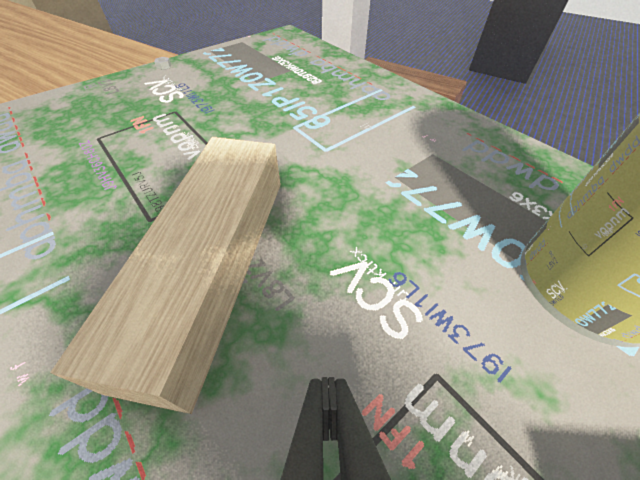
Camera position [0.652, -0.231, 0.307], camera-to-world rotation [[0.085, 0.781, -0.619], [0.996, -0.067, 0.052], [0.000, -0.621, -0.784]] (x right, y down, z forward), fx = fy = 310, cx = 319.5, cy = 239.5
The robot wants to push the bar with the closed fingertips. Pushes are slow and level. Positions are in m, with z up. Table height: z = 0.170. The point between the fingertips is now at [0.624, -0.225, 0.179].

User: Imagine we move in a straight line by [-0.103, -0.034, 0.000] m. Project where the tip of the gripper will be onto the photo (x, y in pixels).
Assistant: [250, 203]

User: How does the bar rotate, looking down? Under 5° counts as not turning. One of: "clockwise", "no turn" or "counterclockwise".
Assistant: counterclockwise

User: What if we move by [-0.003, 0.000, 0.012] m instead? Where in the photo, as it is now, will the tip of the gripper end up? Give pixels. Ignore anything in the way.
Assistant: [327, 372]

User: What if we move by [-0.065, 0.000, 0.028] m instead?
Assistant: [314, 215]

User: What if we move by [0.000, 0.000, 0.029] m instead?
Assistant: [329, 367]
